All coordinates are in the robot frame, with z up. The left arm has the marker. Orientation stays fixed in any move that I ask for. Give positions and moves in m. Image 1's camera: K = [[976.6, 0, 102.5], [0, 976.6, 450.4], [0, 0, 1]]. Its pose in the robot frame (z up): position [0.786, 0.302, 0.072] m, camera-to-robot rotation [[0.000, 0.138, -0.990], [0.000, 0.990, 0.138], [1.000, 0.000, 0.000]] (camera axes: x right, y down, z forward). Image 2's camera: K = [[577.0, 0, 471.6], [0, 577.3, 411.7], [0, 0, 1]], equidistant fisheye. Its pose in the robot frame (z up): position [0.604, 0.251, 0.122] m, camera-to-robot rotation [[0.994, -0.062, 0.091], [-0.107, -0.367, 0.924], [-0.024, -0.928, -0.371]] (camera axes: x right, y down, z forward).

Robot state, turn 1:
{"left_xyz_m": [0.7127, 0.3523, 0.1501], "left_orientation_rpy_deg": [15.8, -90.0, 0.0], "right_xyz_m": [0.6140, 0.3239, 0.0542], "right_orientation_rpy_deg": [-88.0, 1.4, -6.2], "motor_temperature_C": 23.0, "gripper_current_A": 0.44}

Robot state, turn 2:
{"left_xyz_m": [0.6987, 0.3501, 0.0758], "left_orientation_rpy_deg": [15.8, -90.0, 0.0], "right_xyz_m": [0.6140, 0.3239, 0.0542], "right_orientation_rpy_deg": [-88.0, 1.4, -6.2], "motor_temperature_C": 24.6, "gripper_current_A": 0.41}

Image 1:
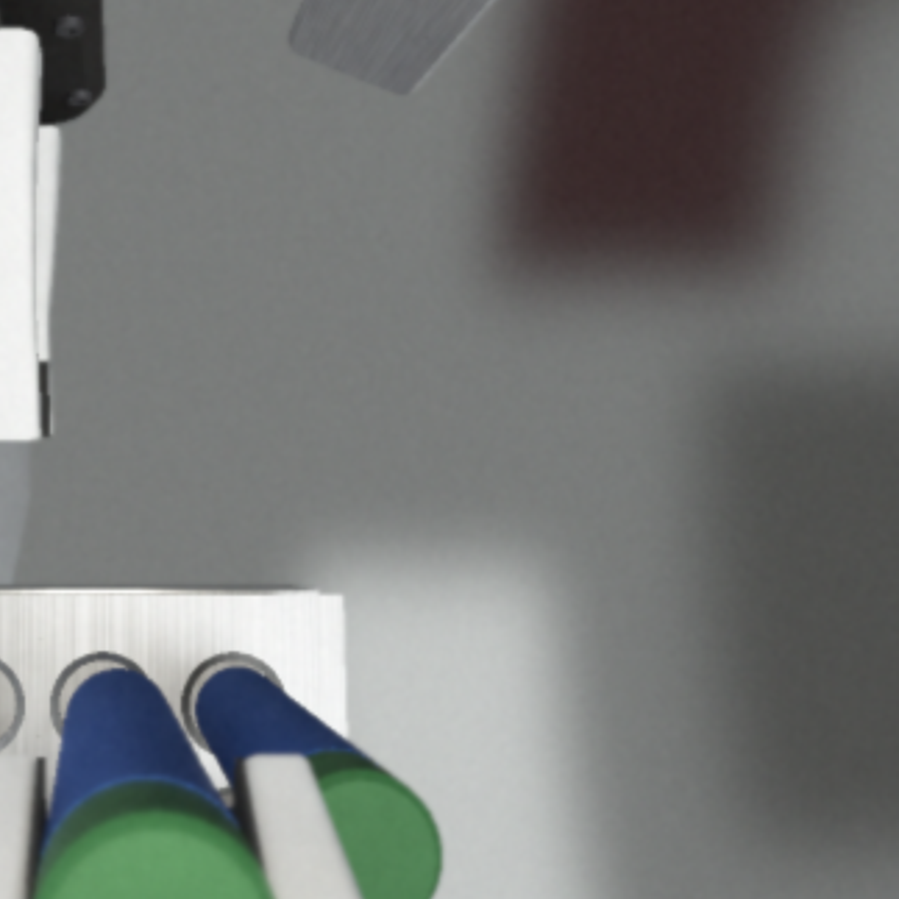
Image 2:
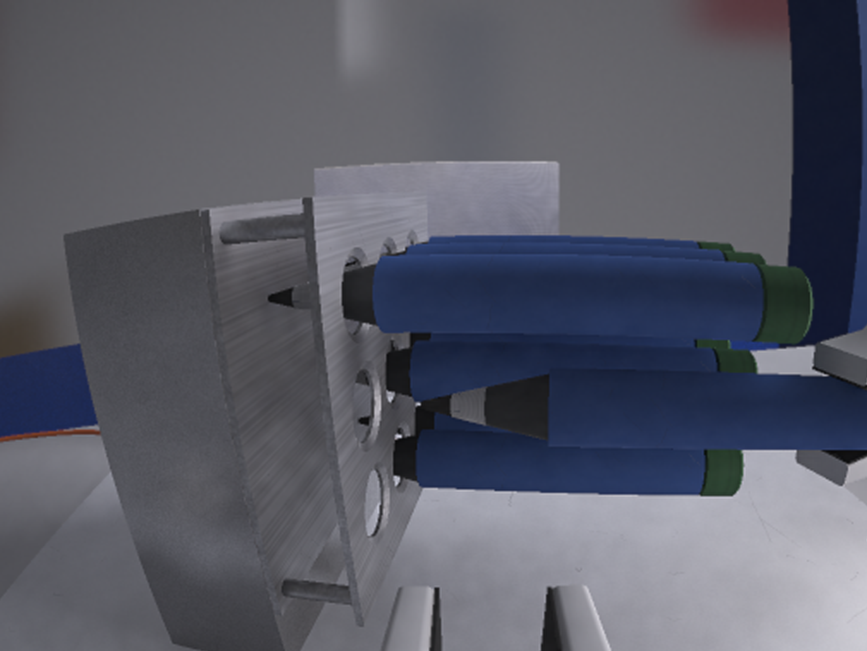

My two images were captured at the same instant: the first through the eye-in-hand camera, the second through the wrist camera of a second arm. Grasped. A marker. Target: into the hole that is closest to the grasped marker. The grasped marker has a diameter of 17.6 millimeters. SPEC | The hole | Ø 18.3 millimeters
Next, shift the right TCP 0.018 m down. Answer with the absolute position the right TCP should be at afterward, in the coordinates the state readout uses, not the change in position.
[0.6140, 0.3239, 0.0362]
